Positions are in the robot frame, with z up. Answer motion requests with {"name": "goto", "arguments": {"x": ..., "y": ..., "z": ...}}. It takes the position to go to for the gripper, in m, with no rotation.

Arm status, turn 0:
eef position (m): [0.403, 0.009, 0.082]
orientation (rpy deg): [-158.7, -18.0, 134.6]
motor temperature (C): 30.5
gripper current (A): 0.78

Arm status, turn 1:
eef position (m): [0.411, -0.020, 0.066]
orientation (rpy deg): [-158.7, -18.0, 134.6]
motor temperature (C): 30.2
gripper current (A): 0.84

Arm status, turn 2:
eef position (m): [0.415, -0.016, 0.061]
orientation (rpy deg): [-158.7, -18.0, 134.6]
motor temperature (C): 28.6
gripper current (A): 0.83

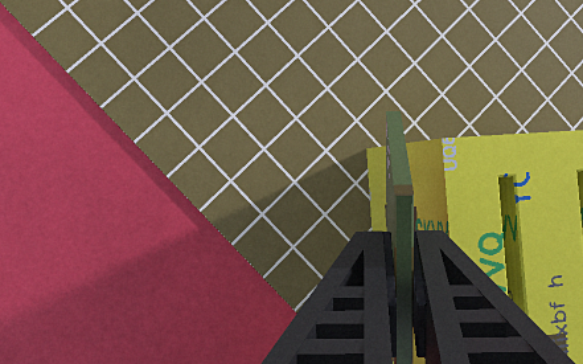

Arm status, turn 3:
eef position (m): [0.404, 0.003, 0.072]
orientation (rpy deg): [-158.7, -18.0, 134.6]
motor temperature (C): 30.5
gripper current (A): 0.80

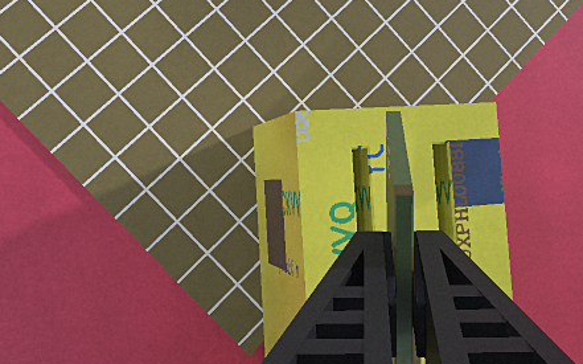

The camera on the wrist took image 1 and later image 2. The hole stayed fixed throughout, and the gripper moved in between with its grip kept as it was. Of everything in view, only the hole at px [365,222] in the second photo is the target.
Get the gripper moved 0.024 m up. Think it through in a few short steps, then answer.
Now at [0.404, 0.003, 0.072]
Move by [0.000, 0.000, 0.024]
x: 0.404 + 0.000 = 0.404
y: 0.003 + 0.000 = 0.003
z: 0.072 + 0.024 = 0.096
=> {"name": "goto", "arguments": {"x": 0.404, "y": 0.003, "z": 0.096}}
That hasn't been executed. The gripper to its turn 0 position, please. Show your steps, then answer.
Now at [0.404, 0.003, 0.072]
Move by [-0.001, 0.006, 0.010]
x: 0.404 - 0.001 = 0.403
y: 0.003 + 0.006 = 0.009
z: 0.072 + 0.010 = 0.082
=> {"name": "goto", "arguments": {"x": 0.403, "y": 0.009, "z": 0.082}}
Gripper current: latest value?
0.80 A
